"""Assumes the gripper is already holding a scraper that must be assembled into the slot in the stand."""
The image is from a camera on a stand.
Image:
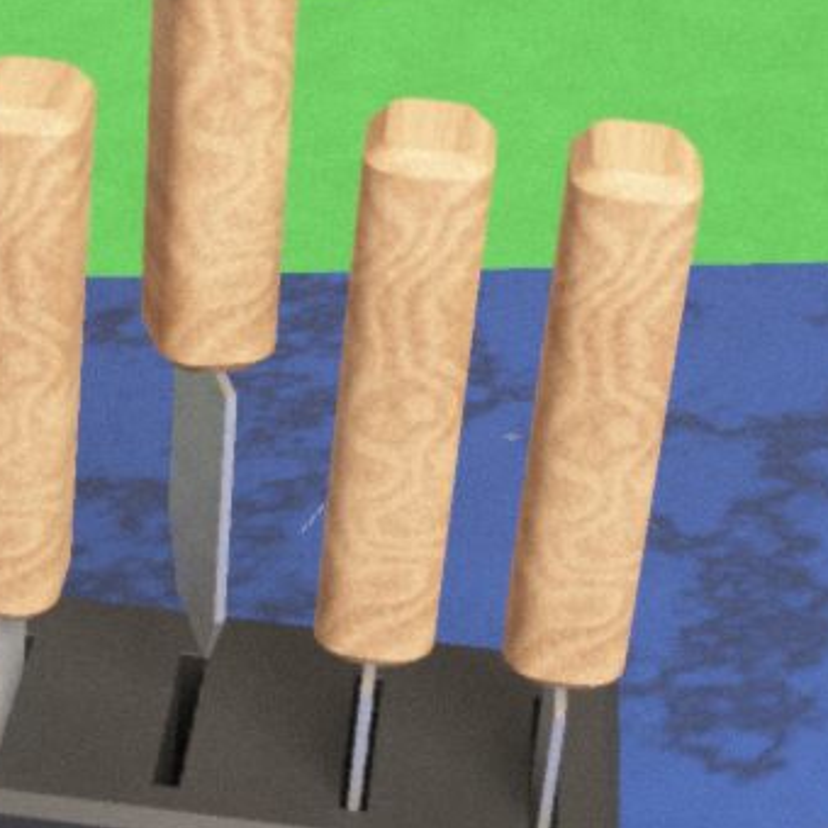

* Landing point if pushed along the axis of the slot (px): (188, 673)

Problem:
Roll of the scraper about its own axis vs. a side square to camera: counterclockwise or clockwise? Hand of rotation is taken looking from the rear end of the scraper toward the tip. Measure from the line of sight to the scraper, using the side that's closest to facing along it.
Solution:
Counterclockwise

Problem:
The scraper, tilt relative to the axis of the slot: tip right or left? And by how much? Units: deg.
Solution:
1° right
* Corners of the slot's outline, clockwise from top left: (182, 652), (207, 655), (178, 786), (151, 783)
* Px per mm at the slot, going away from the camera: 4.9
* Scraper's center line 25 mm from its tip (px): (202, 432)

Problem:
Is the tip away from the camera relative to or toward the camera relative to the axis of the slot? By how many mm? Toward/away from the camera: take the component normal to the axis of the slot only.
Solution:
9 mm away

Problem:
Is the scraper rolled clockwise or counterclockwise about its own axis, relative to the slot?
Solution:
Counterclockwise
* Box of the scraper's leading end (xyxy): [177, 590, 208, 658]
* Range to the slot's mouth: 33.6 cm
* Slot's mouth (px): (180, 717)

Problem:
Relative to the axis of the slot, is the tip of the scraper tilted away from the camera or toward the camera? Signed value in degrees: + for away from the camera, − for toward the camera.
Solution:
0
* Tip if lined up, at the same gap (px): (184, 666)
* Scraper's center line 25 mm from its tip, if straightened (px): (207, 433)
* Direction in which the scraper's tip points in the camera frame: [-0.03, 0.88, 0.48]
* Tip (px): (192, 623)
